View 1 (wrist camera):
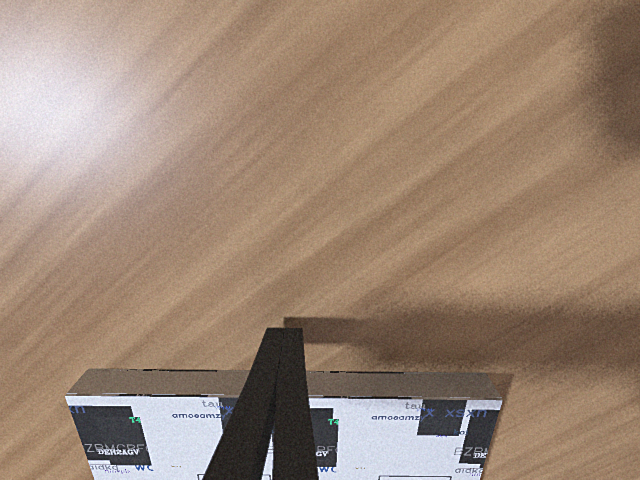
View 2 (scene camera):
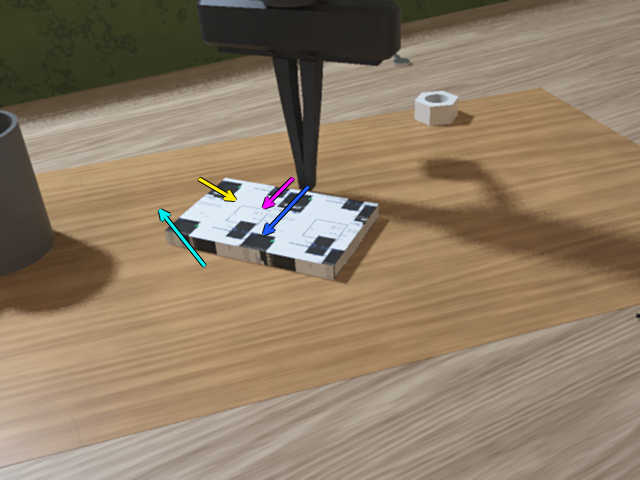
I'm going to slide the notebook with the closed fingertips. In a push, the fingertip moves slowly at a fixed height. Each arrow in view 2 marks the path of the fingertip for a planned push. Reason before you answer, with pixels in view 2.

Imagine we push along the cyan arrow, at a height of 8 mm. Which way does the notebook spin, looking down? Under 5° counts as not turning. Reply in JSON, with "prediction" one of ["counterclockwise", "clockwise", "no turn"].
Center of mass: [273, 223]
Path: [204, 265] to [160, 211]
Looking along the push, its line passes 68 mm left of the center of mass.
Pushing on the left turns it clockwise.
Answer: {"prediction": "clockwise"}
